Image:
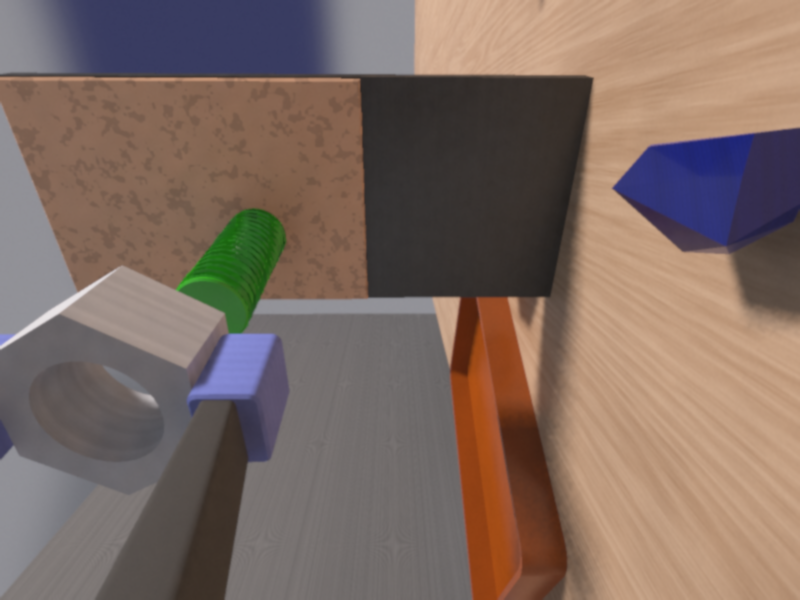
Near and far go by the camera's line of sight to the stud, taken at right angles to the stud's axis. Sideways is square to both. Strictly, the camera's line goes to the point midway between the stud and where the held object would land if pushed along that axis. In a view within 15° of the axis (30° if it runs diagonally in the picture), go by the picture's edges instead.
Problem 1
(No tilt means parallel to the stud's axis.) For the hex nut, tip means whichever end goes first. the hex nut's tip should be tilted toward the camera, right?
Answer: yes
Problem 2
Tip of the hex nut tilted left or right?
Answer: Right
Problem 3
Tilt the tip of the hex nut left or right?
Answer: Left
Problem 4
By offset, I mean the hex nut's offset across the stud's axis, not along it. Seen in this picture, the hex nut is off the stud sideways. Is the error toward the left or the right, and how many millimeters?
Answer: Toward the left, 5.5 mm
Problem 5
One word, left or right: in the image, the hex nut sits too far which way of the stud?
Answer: left
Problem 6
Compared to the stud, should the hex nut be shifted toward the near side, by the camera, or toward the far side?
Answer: Toward the far side, 7.6 mm.
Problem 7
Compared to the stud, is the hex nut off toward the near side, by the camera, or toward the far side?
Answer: Toward the near side, 7.6 mm.
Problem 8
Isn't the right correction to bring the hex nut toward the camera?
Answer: No
